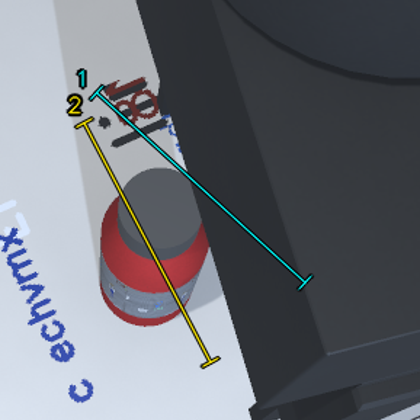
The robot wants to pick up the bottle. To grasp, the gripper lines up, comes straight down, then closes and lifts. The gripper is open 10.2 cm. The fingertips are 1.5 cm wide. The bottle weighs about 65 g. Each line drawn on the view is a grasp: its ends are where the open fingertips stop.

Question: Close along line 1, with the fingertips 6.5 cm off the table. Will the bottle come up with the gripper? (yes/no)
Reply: no
